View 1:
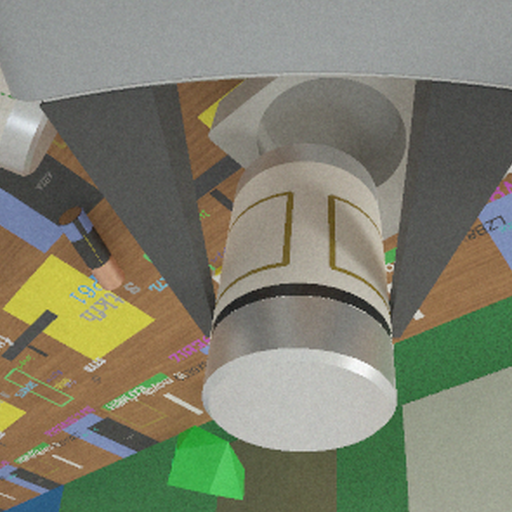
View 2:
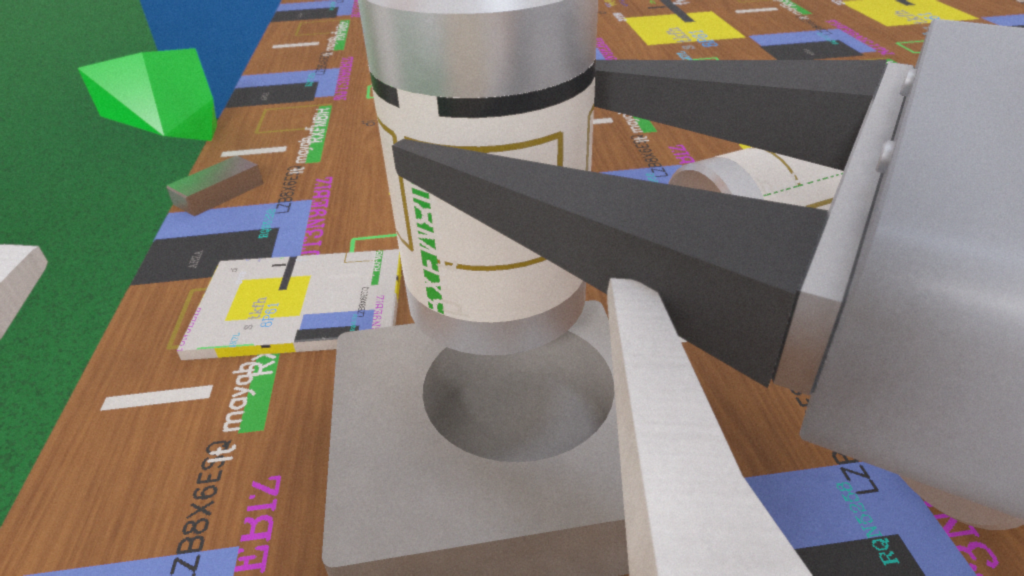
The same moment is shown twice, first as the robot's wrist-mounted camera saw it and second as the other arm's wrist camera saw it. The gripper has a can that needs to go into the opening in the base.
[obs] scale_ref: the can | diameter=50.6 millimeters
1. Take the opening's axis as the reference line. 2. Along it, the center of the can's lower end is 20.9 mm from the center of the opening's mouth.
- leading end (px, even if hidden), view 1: x=306, y=198
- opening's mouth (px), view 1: x=331, y=142
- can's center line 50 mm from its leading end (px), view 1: x=302, y=300
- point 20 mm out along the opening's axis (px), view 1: x=332, y=172
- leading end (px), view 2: x=497, y=299
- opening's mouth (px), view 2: x=518, y=383
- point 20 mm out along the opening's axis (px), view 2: x=516, y=332
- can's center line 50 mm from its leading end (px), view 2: x=487, y=139
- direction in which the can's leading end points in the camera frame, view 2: [0.03, 0.79, 0.61]
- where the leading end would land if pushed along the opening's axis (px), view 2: x=500, y=352
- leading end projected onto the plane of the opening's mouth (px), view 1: x=307, y=167

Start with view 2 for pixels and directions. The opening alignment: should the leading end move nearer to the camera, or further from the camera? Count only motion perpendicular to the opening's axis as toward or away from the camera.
nearer

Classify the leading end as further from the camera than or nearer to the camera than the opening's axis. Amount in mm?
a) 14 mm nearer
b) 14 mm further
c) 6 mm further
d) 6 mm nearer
b

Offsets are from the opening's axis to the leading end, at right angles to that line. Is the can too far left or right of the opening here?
left

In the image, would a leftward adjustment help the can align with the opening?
No

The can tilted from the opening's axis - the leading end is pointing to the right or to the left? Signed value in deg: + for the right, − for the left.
0

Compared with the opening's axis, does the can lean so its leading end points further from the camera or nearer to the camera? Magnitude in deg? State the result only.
0 deg
